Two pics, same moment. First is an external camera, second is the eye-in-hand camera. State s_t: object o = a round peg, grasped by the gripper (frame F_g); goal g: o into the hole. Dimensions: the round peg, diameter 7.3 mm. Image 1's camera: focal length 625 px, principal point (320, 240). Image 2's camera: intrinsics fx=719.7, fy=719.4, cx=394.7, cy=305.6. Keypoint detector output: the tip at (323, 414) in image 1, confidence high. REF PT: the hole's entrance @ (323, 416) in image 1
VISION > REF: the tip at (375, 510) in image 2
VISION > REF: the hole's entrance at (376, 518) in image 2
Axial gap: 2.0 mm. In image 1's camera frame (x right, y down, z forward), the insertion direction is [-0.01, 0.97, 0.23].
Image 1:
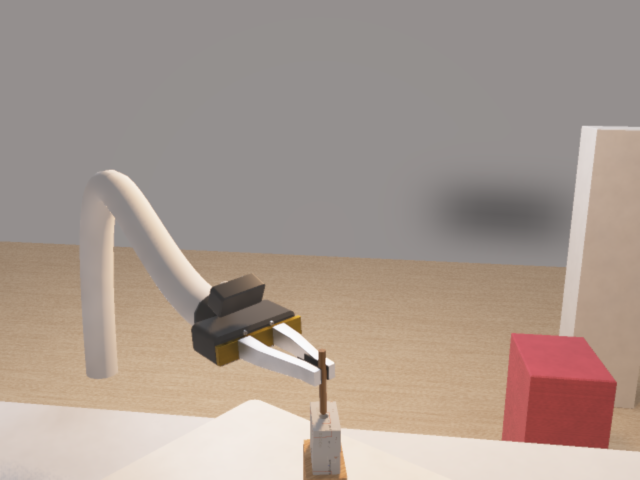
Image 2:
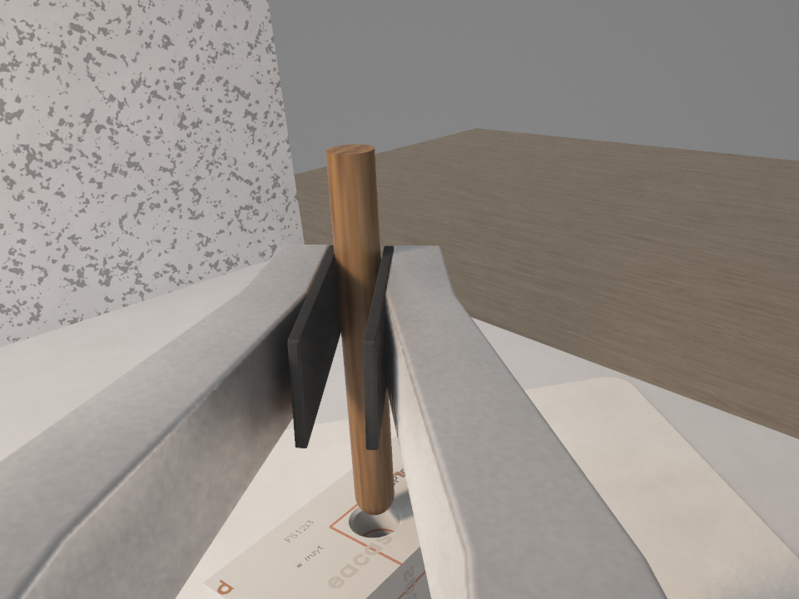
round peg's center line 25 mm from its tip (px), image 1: (322, 390)
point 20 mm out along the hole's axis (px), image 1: (323, 397)
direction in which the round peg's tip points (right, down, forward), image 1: [0.02, 0.97, 0.26]
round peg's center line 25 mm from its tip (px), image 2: (367, 393)
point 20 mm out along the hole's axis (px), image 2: (364, 428)
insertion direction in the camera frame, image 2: [0.09, 0.91, 0.40]
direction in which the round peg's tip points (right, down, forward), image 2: [0.05, 0.92, 0.40]
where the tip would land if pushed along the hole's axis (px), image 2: (376, 518)
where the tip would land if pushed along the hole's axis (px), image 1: (323, 416)
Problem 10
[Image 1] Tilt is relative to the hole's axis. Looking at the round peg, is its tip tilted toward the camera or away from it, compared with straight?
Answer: away
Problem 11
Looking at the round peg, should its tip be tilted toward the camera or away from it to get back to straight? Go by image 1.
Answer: toward
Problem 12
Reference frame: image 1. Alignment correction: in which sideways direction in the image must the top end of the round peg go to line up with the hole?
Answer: Right
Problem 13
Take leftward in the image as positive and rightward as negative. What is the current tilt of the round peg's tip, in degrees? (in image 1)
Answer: -2.1°
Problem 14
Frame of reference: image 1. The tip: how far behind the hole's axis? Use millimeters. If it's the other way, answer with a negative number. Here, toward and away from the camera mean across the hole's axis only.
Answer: -0.1
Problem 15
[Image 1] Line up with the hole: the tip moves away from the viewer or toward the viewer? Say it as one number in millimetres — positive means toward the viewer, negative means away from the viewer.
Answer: -0.1
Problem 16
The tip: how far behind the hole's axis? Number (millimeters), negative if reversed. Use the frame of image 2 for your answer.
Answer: -0.1
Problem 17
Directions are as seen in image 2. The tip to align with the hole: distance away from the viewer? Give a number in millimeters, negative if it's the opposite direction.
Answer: 0.1
